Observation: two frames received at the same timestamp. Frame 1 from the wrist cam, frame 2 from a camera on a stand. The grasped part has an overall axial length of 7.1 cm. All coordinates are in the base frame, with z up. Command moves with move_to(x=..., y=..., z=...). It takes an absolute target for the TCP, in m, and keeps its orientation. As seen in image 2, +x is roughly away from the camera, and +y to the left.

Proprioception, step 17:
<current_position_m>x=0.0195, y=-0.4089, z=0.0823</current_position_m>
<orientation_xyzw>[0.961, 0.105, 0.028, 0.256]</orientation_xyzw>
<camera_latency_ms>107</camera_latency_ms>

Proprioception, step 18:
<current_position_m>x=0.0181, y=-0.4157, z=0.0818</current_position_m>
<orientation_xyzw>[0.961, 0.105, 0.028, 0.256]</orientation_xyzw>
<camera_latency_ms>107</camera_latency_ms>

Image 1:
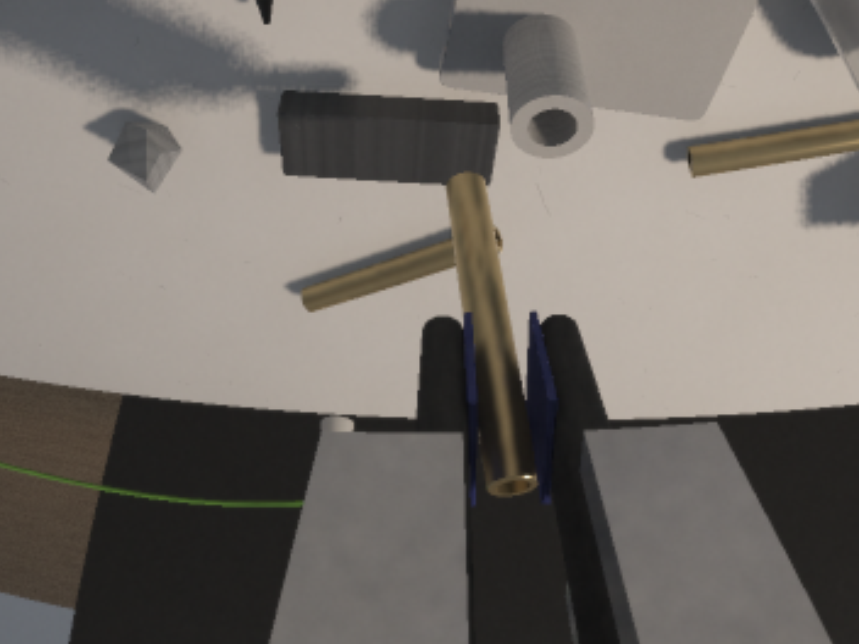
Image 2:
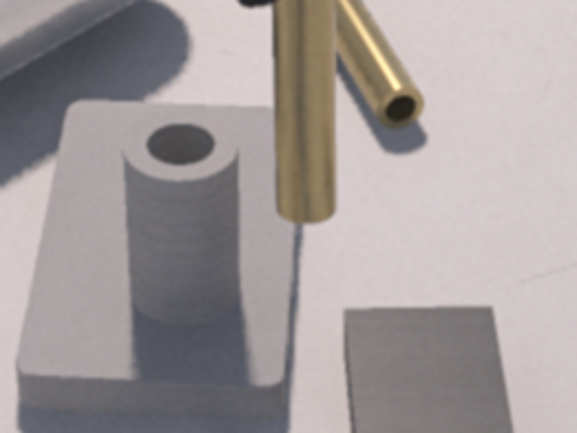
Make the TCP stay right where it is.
move_to(x=0.0181, y=-0.4157, z=0.0818)

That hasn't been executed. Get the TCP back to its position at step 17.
move_to(x=0.0195, y=-0.4089, z=0.0823)

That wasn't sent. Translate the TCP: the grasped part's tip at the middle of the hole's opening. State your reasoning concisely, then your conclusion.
Now at x=0.0181, y=-0.4157, z=0.0818
Move by x=0.0137, y=0.0205, z=-0.0006
x: 0.0181 + 0.0137 = 0.0318
y: -0.4157 + 0.0205 = -0.3952
z: 0.0818 - 0.0006 = 0.0812
Answer: move_to(x=0.0318, y=-0.3952, z=0.0812)
